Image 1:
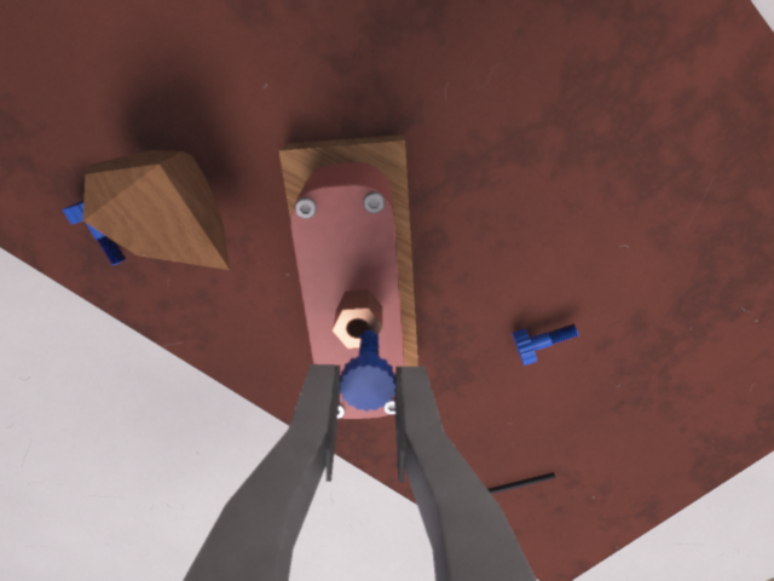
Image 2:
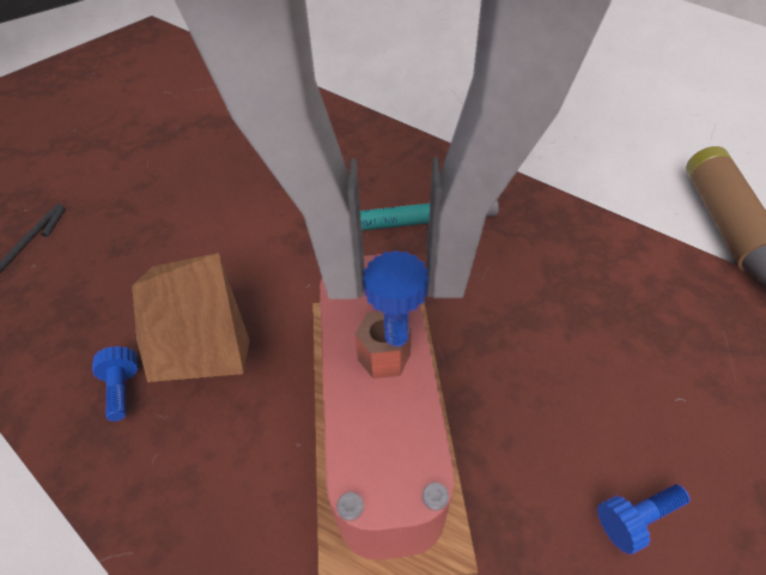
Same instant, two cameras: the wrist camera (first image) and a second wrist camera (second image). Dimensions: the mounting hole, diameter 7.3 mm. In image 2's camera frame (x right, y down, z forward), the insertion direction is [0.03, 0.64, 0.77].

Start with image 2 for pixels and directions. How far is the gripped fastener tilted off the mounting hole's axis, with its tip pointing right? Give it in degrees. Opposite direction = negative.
0.5
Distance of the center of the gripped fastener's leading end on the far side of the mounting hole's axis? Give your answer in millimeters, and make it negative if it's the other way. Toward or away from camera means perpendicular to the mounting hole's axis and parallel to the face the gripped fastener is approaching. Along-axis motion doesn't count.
-2.8
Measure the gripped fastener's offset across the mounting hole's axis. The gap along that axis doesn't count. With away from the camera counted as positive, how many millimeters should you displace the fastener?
2.8 mm
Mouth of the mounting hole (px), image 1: (357, 328)
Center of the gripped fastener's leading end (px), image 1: (369, 338)
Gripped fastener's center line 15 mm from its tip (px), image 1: (368, 367)
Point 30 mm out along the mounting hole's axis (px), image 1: (353, 391)
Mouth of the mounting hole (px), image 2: (383, 331)
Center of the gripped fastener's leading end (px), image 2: (396, 337)
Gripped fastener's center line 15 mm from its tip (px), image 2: (396, 300)
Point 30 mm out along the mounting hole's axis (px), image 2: (379, 251)
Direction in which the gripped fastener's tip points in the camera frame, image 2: [0.04, 0.64, 0.77]
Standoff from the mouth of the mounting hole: 1.1 mm
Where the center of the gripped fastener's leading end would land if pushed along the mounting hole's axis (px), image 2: (396, 339)
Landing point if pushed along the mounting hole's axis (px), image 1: (369, 336)
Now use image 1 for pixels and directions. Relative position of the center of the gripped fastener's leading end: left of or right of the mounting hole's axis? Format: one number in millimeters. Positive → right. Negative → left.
3.6
